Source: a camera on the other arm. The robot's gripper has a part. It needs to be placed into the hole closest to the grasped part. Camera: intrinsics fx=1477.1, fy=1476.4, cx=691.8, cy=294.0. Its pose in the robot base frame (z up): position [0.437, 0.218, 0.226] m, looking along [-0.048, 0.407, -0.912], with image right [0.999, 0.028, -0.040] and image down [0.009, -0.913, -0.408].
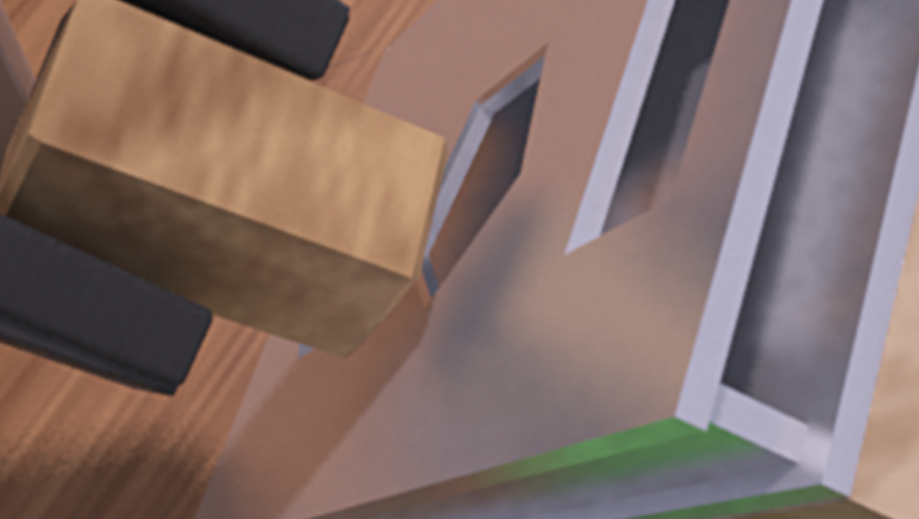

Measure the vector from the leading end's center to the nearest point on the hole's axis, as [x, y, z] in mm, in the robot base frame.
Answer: [3.3, 10.7, 1.2]
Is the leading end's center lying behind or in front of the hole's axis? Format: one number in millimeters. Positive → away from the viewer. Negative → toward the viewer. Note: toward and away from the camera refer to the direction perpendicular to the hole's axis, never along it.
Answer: -3.2
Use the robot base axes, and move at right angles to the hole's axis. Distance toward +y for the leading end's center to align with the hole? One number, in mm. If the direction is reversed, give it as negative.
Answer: 10.7
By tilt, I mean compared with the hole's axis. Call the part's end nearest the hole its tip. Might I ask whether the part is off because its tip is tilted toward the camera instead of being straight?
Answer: No
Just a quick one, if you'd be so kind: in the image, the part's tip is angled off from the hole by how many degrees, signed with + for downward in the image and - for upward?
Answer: -4.4°
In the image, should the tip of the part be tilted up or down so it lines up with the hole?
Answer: down
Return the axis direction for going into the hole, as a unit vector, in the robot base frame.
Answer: [0.80, -0.19, -0.57]
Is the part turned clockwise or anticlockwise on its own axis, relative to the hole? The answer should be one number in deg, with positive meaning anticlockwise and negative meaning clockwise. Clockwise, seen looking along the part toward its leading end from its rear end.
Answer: -14.3
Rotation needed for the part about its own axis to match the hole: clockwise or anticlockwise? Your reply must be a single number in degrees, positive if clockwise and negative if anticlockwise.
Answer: -14.3
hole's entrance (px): (473, 173)
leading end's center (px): (395, 241)
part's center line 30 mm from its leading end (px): (128, 140)
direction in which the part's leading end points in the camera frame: [0.82, 0.33, 0.47]
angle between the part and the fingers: 9.2°
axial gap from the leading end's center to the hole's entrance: 5.3 mm
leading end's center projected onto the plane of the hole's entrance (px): (438, 261)
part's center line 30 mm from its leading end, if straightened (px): (136, 118)
